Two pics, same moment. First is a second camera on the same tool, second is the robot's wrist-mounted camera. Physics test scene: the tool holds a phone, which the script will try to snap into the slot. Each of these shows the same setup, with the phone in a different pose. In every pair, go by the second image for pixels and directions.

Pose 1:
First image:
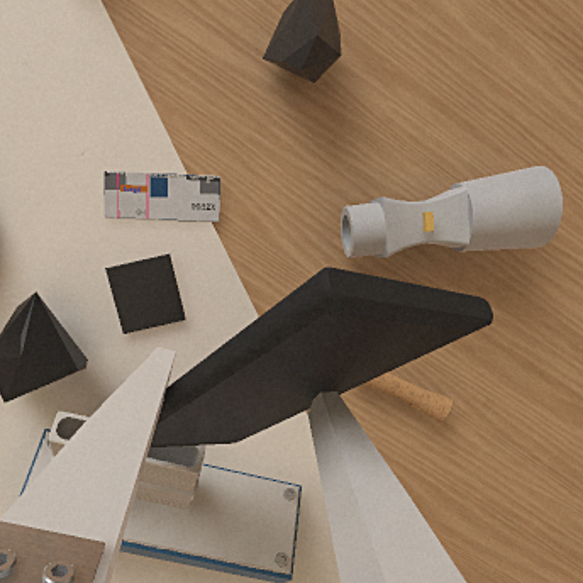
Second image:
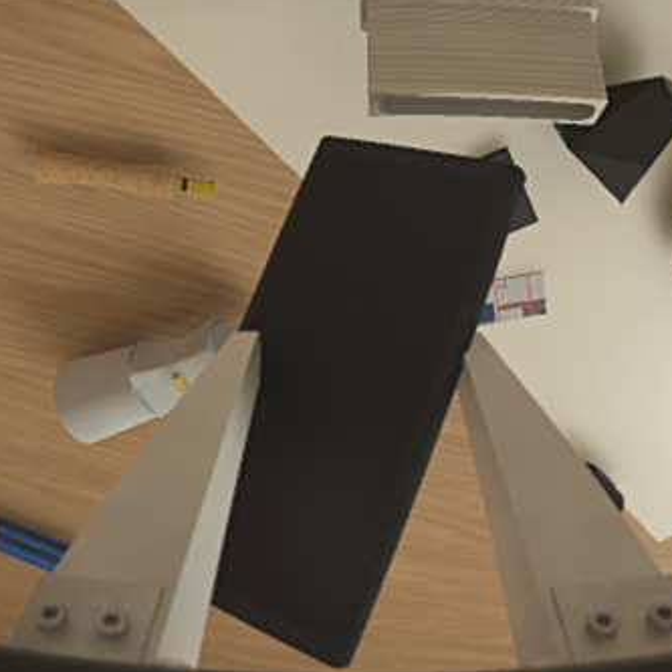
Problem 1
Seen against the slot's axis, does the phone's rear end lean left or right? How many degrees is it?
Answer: left, 21°

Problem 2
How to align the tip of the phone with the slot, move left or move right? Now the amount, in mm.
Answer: right, 18.1 mm

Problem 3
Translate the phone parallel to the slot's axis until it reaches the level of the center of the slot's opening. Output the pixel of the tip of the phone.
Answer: (417, 109)

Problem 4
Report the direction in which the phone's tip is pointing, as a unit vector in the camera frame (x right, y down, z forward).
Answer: [0.35, -0.91, 0.20]

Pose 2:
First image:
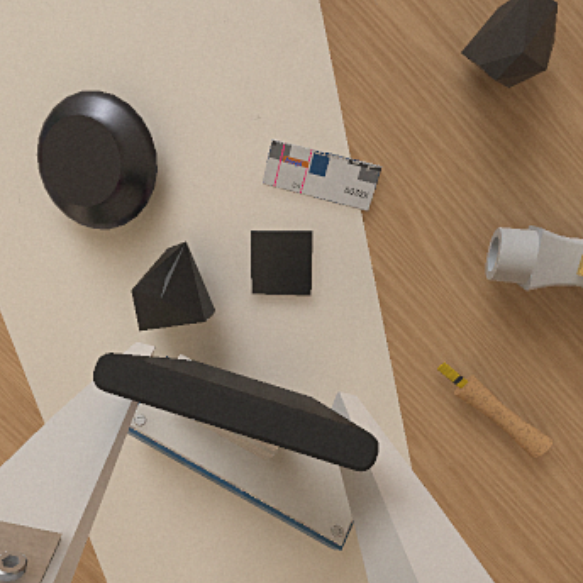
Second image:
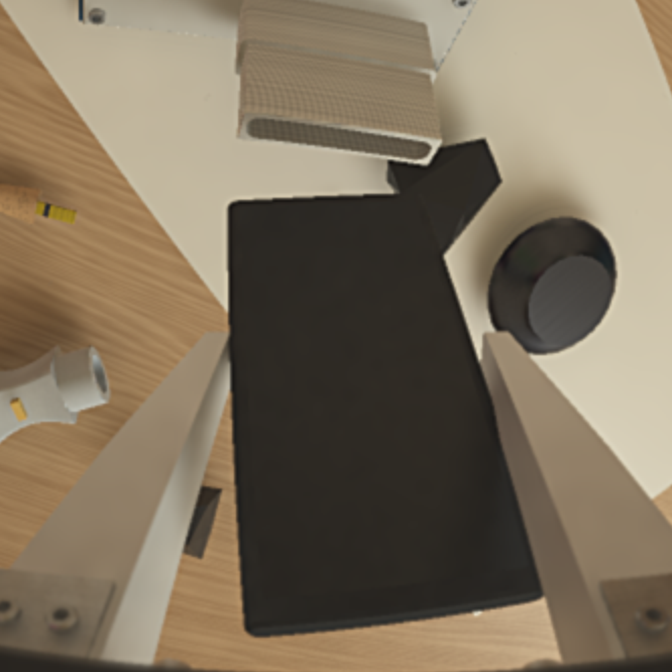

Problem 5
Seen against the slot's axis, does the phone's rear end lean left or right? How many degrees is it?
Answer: right, 5°

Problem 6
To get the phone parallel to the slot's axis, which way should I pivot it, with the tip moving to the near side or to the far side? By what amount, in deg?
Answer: near side, 18°

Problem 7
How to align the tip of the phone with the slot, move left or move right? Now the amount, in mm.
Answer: right, 5.3 mm

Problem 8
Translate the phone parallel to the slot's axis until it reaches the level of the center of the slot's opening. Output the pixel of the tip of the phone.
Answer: (323, 140)

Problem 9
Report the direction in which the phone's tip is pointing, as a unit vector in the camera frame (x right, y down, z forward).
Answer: [-0.14, -0.72, 0.68]

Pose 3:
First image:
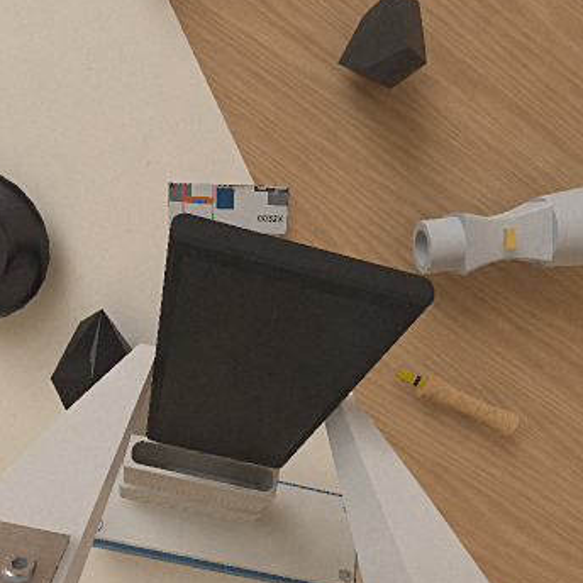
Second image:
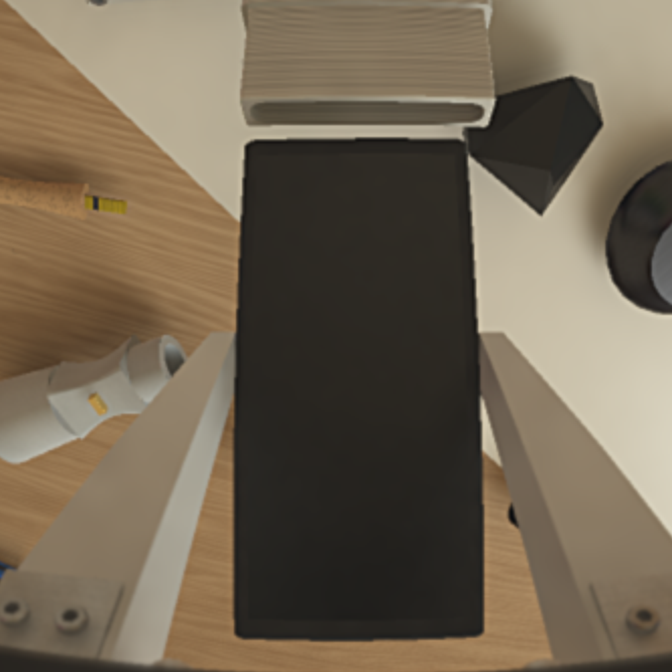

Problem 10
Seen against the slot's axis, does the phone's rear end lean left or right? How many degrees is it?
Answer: 0°

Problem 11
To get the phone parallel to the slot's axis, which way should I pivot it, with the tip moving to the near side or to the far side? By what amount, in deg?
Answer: far side, 2°

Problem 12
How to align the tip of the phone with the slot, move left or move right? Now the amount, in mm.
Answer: right, 2.9 mm

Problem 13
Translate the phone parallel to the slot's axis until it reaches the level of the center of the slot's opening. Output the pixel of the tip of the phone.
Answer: (355, 127)

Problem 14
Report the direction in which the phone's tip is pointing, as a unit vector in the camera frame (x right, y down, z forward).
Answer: [-0.01, -0.97, 0.23]

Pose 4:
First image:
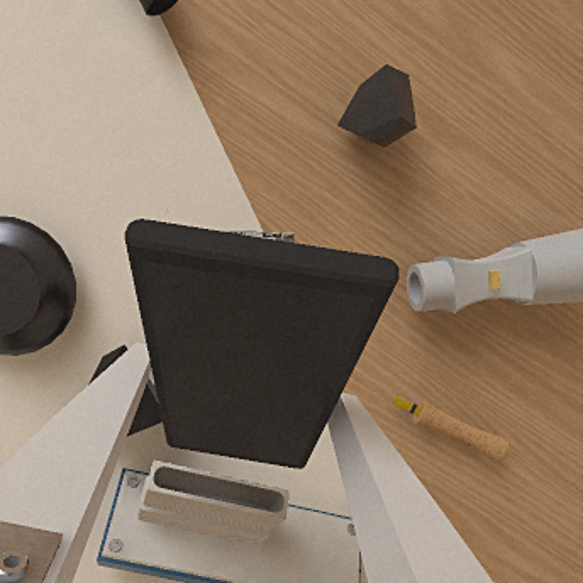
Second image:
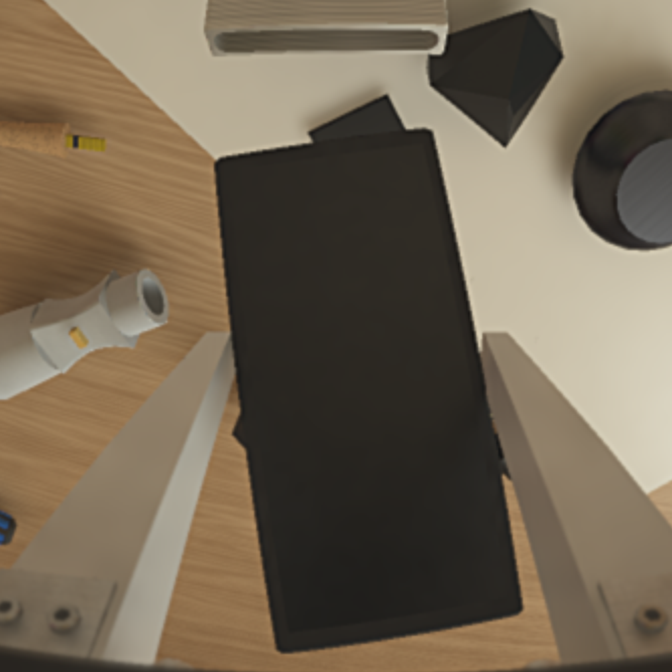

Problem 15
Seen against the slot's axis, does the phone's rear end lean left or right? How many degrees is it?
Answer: right, 9°

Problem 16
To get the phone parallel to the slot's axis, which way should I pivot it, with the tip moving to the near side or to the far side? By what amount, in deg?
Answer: near side, 1°

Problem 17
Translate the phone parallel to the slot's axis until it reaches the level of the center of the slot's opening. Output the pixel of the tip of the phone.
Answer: (325, 59)

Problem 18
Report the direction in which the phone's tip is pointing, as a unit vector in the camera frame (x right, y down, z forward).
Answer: [-0.15, -0.96, 0.24]

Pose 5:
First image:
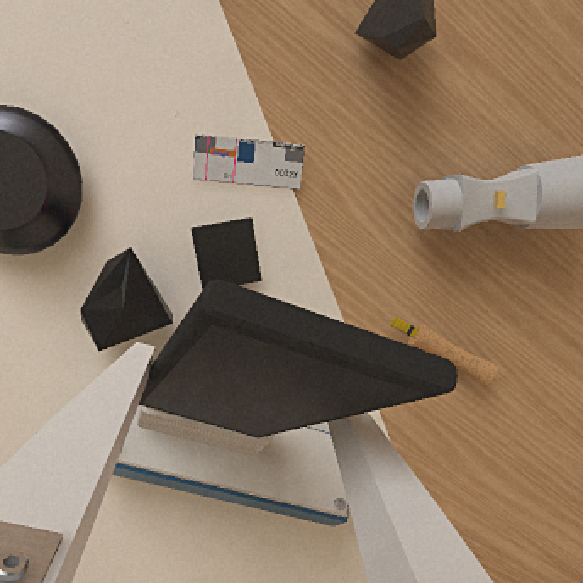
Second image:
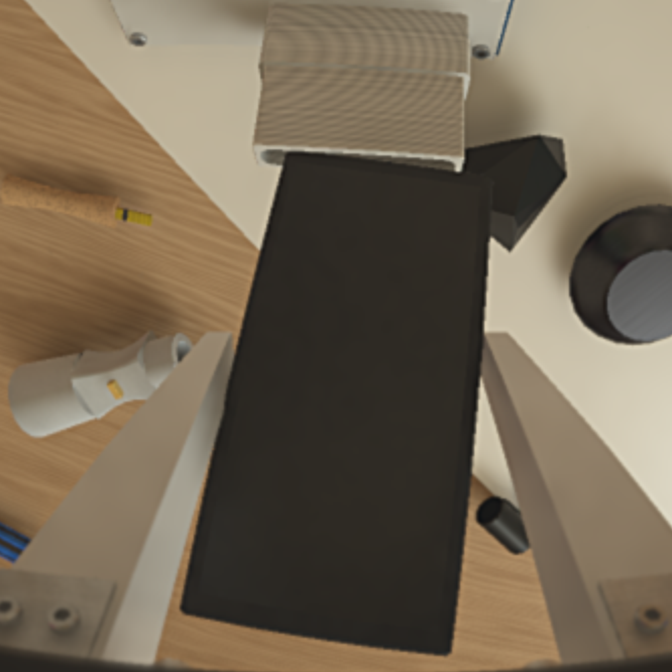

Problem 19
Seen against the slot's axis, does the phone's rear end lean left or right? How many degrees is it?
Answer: left, 5°

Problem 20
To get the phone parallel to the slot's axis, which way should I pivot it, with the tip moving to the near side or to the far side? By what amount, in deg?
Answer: near side, 11°

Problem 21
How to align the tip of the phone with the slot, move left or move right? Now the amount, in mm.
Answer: left, 8.9 mm

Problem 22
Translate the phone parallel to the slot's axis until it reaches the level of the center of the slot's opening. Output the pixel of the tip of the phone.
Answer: (390, 134)

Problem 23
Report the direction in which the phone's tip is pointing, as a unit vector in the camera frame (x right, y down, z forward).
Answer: [0.15, -0.88, 0.45]
